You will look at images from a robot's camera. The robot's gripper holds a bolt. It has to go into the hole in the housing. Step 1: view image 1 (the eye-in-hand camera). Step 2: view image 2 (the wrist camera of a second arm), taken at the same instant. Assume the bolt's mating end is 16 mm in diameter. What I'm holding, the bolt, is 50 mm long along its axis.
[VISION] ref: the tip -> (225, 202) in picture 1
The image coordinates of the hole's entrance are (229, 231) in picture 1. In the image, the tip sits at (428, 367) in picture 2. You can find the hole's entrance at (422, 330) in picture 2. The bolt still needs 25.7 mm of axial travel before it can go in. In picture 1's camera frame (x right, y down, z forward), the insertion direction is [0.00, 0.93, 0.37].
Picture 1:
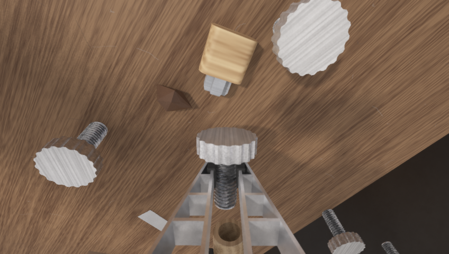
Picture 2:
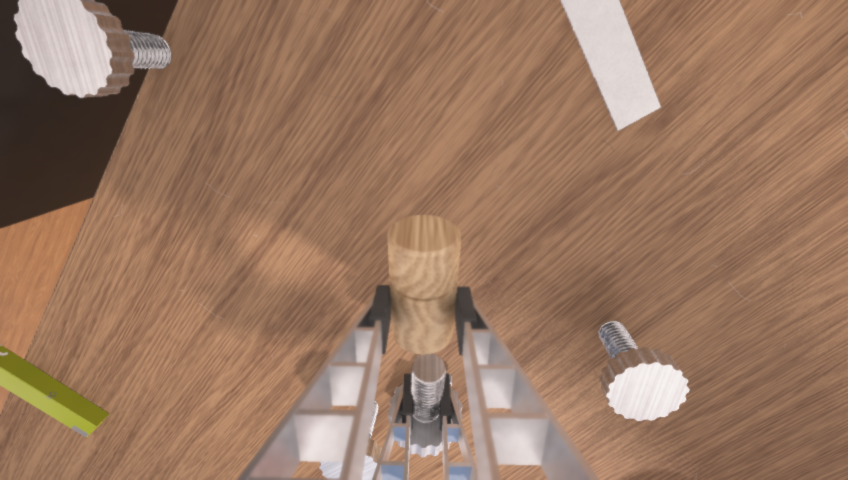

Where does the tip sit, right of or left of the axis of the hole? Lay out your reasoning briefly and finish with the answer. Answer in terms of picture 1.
Tip at (225, 202), hole at (229, 231)
Gap along the axis ≈ 25.7 mm
Pushed straight in, it lands at (225, 230)
Its miss has a component of 4.0 px left
Scale that way ≈ 1.34 px/mm
Offset = 4.0 / 1.34 = 3.0 mm
=> Left
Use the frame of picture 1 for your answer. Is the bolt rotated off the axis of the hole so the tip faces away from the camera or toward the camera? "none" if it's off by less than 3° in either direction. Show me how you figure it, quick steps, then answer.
Tip at (225, 202)
30 mm back along its center line: (226, 163)
If it were straight, that would be at (225, 166)
The difference has a component of 2.4 px away from the camera
At about 0.83 px/mm, that's 2.4 / 0.83 = 2.9 mm
Its back end leans asin(2.9 / 30) = 6° that way, so its tip points toward the camera
=> Toward
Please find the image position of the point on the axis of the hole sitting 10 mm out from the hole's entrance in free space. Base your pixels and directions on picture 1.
(229, 221)
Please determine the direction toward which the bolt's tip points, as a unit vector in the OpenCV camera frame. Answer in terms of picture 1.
[-0.02, 0.96, 0.27]
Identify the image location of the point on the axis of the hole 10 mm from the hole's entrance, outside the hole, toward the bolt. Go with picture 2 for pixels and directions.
(422, 346)
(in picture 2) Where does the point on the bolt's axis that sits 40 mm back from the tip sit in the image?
(425, 409)
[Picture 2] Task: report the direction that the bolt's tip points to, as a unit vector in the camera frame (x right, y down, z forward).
[0.03, -0.76, -0.65]
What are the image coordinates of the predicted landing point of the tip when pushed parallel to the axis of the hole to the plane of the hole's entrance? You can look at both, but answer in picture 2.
(430, 328)
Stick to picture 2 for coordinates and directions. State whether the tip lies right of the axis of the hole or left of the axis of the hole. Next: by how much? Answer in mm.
Right, 2.9 mm
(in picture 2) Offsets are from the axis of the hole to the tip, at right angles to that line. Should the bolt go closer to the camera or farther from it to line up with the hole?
Closer
